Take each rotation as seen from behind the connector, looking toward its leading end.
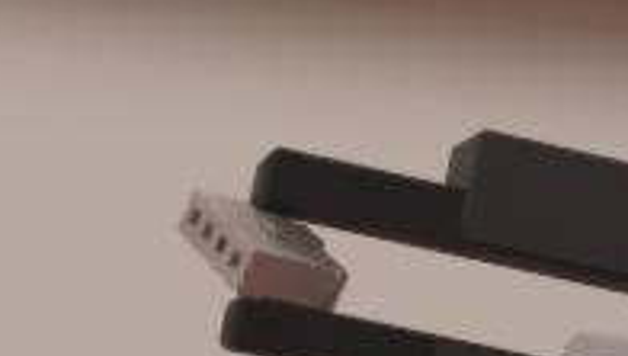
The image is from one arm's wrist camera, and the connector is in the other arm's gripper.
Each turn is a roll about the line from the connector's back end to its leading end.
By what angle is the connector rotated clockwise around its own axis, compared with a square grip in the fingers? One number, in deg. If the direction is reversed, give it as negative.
-23
